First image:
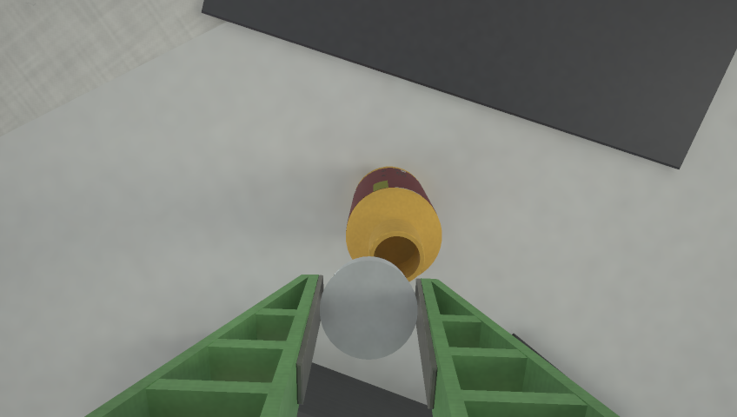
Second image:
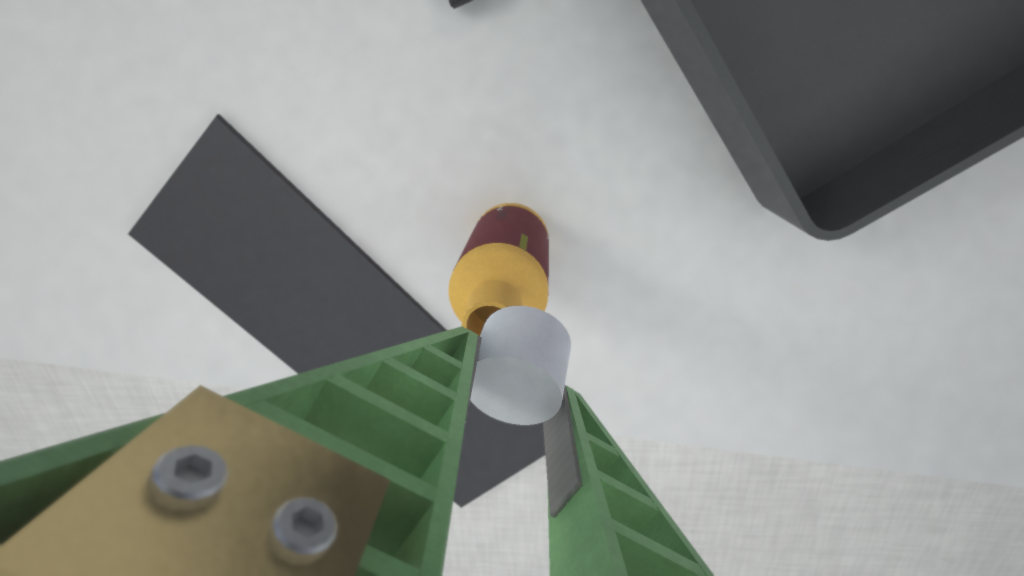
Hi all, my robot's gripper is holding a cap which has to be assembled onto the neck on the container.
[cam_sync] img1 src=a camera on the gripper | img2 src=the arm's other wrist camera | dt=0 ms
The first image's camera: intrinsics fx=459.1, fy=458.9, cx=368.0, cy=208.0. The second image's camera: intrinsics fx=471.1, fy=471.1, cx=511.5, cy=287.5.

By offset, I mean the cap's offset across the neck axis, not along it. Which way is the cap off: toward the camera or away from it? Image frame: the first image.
Away from the camera, 5.6 mm.

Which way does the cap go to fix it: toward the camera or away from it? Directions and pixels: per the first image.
Toward the camera, 5.6 mm.

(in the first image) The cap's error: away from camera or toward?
Away from the camera.

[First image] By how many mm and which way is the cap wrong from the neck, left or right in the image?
6.3 mm left

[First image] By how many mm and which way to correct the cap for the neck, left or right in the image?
6.3 mm right

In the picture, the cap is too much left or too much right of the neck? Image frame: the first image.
Too much left

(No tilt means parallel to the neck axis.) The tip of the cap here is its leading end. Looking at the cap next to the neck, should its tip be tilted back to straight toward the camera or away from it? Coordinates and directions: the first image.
Its tip should be tilted back toward the camera.

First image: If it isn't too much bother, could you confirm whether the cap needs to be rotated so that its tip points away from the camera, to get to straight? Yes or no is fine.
No

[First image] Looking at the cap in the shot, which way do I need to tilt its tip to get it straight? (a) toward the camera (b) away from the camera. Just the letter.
a
